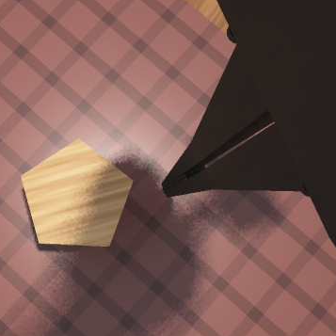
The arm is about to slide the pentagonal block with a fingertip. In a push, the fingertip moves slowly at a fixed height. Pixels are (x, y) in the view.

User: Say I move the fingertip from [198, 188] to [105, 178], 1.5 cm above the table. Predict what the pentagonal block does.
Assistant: It slides, and turns counterclockwise by about 15° (seen from above).
